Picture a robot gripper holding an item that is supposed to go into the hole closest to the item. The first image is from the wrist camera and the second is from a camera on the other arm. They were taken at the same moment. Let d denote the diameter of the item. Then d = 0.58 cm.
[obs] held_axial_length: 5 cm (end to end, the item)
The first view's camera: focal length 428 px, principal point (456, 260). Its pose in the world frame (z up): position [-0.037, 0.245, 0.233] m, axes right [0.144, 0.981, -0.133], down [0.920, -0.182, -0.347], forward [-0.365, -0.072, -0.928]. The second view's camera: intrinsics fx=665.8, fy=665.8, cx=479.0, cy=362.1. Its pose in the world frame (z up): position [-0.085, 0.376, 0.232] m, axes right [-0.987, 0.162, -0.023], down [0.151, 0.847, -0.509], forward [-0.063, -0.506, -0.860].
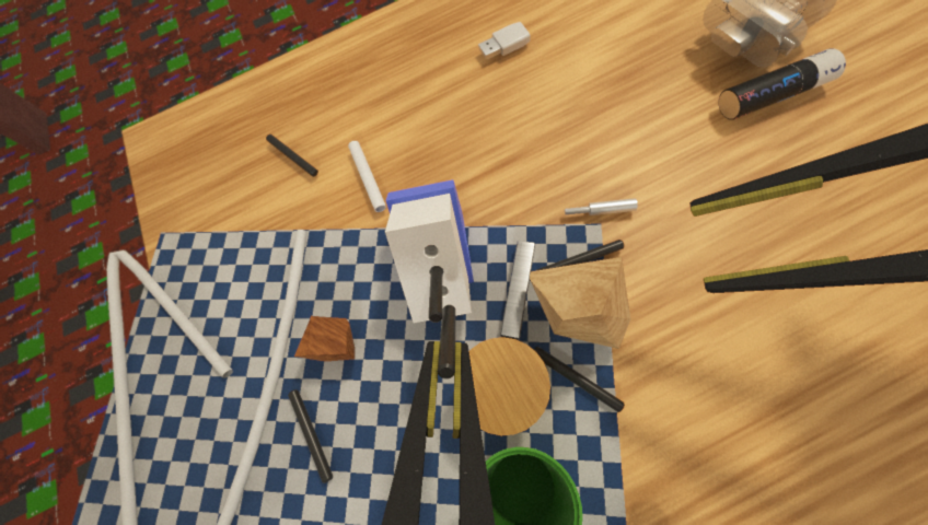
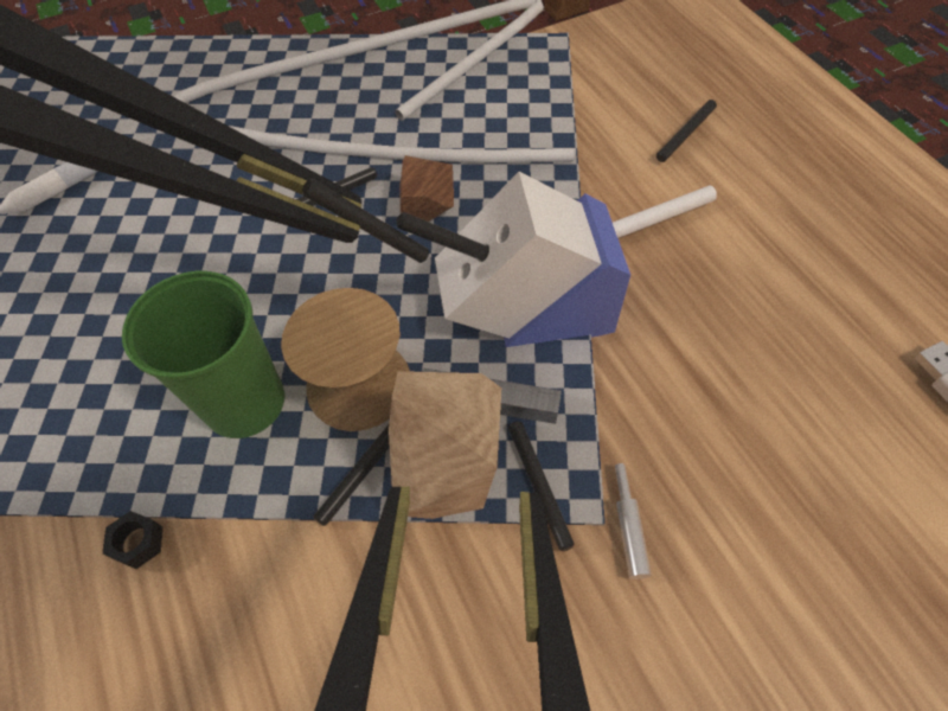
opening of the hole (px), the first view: (441, 291)
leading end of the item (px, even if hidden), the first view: (449, 309)
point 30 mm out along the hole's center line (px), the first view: (441, 330)
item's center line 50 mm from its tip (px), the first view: (446, 372)
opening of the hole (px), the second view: (464, 270)
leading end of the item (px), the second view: (424, 256)
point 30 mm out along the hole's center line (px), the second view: (396, 245)
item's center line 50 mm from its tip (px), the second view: (307, 186)
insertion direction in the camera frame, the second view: [0.78, 0.21, 0.60]
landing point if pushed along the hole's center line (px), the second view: (472, 273)
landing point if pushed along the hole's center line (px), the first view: (448, 283)
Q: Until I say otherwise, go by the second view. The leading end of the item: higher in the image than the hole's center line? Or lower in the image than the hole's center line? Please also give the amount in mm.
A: lower, 0.1 mm
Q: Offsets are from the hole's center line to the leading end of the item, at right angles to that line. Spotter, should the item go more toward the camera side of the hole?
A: No
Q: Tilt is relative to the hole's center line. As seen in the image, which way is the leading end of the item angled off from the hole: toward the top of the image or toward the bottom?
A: bottom
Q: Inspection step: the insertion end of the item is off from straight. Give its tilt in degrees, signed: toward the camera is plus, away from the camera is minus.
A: -9°
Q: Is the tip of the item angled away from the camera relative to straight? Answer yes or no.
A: yes
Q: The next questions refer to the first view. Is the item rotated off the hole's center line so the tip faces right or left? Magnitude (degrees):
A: right, 2°
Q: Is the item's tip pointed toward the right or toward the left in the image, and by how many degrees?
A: Toward the right, 2°
